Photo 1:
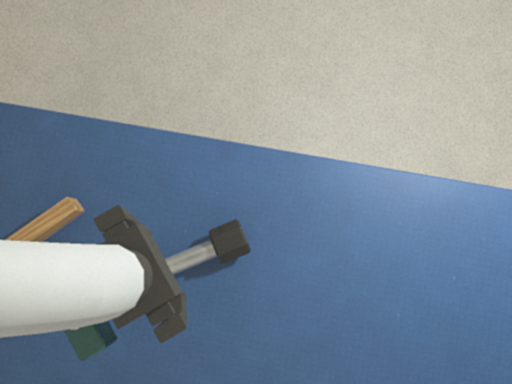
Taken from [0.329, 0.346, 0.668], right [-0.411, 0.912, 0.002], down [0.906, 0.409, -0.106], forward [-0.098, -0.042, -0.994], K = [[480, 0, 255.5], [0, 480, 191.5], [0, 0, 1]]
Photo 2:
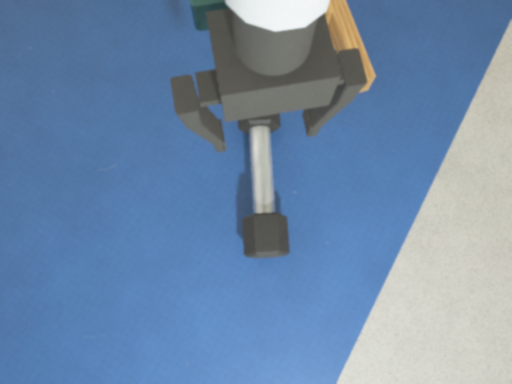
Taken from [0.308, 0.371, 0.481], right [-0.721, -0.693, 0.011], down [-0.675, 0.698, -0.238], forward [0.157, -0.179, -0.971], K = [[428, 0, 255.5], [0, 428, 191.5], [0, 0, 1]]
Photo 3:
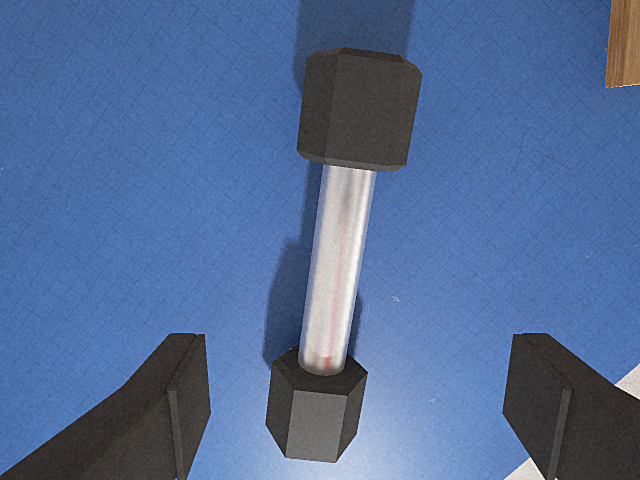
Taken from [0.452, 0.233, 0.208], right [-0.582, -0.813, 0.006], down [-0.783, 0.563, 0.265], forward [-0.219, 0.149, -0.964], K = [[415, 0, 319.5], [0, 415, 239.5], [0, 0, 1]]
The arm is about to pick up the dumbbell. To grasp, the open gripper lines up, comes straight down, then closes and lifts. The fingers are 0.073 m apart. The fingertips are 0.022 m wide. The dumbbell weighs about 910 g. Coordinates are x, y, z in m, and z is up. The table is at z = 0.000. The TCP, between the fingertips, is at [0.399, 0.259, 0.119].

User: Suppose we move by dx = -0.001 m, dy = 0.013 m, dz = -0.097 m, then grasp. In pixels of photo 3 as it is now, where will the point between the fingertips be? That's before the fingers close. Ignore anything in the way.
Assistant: [316, 272]

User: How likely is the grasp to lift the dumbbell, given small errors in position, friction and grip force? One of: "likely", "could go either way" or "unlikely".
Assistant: could go either way
